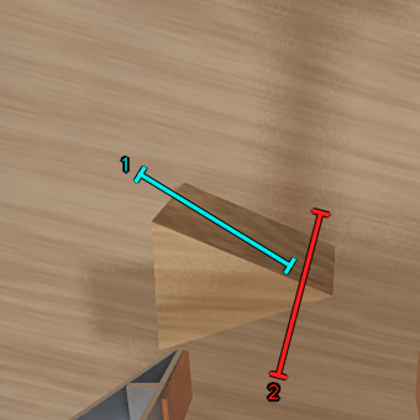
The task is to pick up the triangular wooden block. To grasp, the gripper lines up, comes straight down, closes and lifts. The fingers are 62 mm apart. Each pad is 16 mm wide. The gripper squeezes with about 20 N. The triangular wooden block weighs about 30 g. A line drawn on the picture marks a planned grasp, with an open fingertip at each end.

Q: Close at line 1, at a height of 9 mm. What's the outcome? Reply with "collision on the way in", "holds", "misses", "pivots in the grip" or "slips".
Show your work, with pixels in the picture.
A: Open fingertips: (140, 174) and (290, 265)
Way in: a finger hits the triangular wooden block at (281, 311).
Answer: collision on the way in
